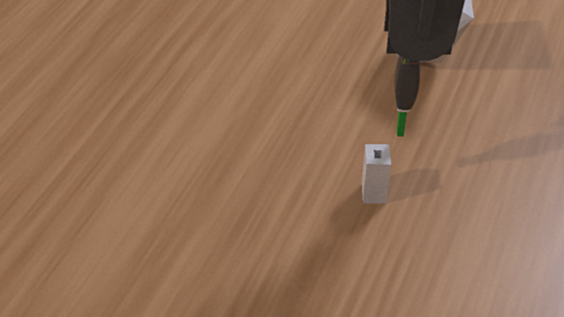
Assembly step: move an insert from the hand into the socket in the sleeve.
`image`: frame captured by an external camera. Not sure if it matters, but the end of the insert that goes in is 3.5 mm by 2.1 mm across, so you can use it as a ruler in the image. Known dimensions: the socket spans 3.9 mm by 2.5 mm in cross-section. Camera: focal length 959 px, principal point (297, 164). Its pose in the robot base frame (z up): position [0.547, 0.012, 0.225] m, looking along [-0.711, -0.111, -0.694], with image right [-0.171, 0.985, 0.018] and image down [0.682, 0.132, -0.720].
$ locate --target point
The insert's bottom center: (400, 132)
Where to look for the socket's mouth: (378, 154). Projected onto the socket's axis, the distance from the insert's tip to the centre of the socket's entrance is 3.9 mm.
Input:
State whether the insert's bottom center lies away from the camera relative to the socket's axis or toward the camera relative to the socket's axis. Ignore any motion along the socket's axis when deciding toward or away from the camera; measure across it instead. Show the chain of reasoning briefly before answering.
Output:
Bottom at (400, 132), socket at (378, 154)
Gap along the axis ≈ 3.9 mm
Pushed straight in, it lands at (398, 142)
Its miss has a component of 14.5 px away from the camera
Scale that way ≈ 2.13 px/mm
Offset = 14.5 / 2.13 = 6.8 mm
Final answer: away

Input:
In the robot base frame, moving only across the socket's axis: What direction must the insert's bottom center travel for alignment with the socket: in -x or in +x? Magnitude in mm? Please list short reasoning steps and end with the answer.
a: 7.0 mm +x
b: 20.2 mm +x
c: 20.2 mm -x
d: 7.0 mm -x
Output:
Move right ≈ -6.1 mm, along [-0.03, 1.00, 0.00]
Move away from the camera ≈ -6.8 mm, along [-1.00, -0.03, 0.00]
x: -6.1 × -0.03 + -6.8 × -1.0 = 7.0 mm
Final answer: a

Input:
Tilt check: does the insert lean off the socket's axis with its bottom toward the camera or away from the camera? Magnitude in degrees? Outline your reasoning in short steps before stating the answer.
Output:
Bottom at (400, 132)
20 mm back along its center line: (406, 85)
If it were straight, that would be at (406, 83)
The difference has a component of 1.8 px toward the camera
At about 2.08 px/mm, that's 1.8 / 2.08 = 0.9 mm
Its rear end leans asin(0.9 / 20) = 3° that way, so its bottom points away from the camera
Final answer: away, 3°

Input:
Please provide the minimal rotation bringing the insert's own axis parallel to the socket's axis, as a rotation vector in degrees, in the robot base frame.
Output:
[0, -3, 0]

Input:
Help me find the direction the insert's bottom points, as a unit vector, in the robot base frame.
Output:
[-0.04, -0.01, -1.00]

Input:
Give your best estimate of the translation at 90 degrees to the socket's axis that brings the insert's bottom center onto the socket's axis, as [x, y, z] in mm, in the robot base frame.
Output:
[7.0, -5.9, 0.0]

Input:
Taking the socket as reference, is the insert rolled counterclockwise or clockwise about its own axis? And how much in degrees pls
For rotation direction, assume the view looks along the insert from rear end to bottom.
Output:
Hard to tell from this view: probably between 9° clockwise and 22° counterclockwise. I'd look again from closer, or from another side.

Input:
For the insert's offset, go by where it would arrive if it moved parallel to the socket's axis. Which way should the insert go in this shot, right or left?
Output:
It should go left.

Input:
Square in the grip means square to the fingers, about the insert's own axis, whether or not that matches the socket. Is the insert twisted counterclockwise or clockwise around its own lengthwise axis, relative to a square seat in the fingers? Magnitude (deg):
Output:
Unclear from this view: probably between 10° clockwise and 21° counterclockwise. I'd look again from closer, or from another side.
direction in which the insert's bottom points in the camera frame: [-0.02, 0.69, 0.73]
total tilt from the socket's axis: 3°
